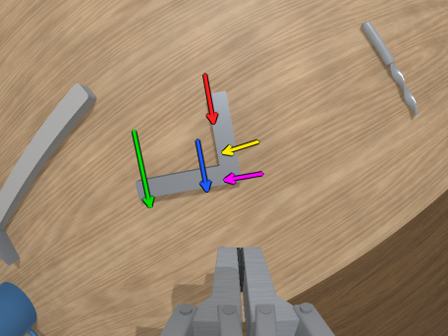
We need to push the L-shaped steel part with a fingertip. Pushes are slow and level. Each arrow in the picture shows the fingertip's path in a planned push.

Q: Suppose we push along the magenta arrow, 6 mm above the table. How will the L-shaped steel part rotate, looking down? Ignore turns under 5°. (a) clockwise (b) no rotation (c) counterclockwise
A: a

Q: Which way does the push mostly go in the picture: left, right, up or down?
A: left
